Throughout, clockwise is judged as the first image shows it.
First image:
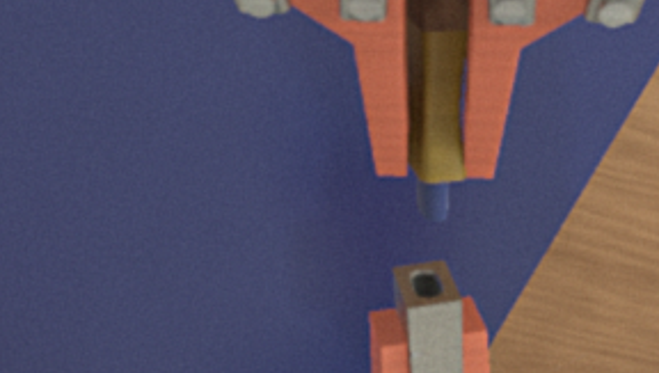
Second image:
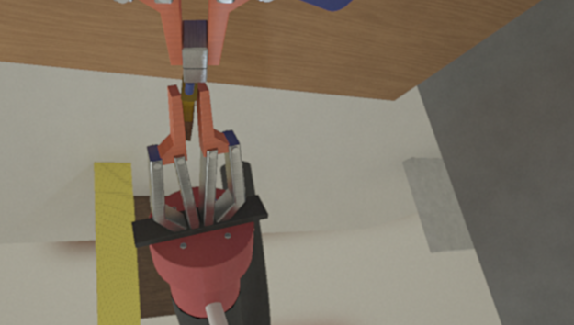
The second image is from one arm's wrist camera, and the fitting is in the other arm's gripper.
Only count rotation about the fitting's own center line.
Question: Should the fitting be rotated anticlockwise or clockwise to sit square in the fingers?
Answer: Clockwise
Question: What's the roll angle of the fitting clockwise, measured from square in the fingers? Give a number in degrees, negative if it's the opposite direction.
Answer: -17
